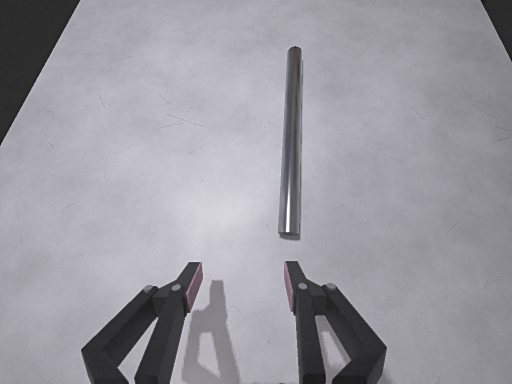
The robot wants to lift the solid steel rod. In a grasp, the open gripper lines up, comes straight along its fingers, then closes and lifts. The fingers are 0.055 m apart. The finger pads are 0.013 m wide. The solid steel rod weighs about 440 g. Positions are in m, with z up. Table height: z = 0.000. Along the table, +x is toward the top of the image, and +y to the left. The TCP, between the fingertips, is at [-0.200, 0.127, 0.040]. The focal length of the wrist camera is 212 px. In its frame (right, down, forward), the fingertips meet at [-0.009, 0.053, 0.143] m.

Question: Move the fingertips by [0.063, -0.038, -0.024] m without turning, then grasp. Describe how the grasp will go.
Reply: It slips out of the fingers as they lift.

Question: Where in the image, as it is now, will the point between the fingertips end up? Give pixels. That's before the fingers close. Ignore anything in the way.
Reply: [289, 193]
